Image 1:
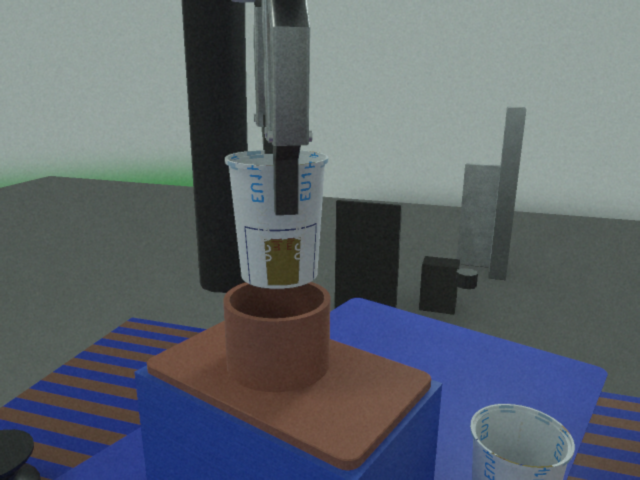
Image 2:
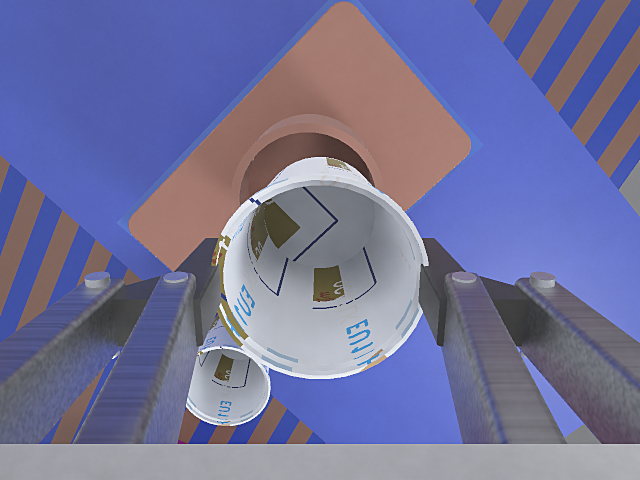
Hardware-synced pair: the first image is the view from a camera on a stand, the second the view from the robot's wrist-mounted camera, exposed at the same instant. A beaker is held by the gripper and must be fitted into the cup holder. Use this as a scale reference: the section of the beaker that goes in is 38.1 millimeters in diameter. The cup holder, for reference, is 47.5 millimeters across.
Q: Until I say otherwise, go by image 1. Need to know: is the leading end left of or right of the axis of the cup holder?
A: right
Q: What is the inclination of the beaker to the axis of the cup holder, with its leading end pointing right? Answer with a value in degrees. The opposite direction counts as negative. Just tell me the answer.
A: 0
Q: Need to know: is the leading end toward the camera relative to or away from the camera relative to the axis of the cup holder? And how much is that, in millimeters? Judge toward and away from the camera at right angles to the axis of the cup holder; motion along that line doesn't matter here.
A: 4.3 mm away
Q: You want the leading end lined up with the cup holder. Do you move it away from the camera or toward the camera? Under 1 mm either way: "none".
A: toward
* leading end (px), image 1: (279, 273)
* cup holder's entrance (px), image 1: (277, 297)
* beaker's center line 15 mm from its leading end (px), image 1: (279, 245)
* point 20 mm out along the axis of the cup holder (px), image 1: (276, 260)
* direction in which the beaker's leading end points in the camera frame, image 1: [0.00, 0.95, 0.31]
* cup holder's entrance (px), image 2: (307, 201)
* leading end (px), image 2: (319, 215)
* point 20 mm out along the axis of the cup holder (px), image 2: (306, 216)
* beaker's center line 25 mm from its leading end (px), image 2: (319, 237)
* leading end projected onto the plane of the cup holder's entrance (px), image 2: (319, 206)
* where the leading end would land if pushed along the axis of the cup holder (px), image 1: (280, 293)
